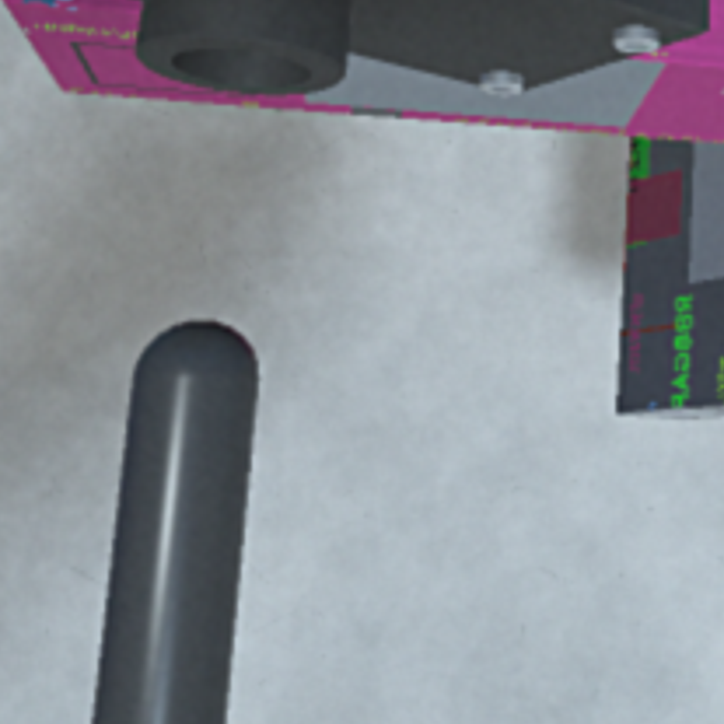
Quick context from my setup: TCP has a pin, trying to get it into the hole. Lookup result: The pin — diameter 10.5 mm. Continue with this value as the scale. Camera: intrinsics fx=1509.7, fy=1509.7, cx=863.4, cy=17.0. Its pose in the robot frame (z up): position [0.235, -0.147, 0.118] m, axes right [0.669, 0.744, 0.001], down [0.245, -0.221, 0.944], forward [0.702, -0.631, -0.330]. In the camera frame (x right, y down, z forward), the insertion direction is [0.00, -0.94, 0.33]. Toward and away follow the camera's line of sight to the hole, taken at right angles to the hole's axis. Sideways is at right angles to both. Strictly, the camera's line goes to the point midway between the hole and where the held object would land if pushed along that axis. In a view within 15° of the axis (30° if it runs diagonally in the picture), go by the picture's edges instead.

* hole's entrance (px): (242, 68)
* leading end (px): (202, 320)
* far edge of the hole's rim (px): (239, 86)
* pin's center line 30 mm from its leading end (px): (164, 682)
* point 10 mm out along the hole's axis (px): (227, 172)
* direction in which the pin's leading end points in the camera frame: [0.00, -0.97, 0.25]
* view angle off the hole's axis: 74°
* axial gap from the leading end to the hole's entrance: 23.5 mm
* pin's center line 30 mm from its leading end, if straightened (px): (150, 686)
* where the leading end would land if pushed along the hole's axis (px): (238, 68)

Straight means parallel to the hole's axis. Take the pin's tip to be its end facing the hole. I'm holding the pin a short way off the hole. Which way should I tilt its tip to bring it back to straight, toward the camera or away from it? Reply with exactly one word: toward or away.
away

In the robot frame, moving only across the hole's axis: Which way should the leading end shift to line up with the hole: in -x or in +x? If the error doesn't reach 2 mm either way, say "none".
none

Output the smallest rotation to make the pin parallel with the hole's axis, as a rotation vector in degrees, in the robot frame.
[-3, -4, 0]

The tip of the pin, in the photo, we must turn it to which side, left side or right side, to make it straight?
right

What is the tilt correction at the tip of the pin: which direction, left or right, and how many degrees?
Right, 2°

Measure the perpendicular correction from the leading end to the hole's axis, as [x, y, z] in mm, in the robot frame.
[0.2, 0.2, 0.0]
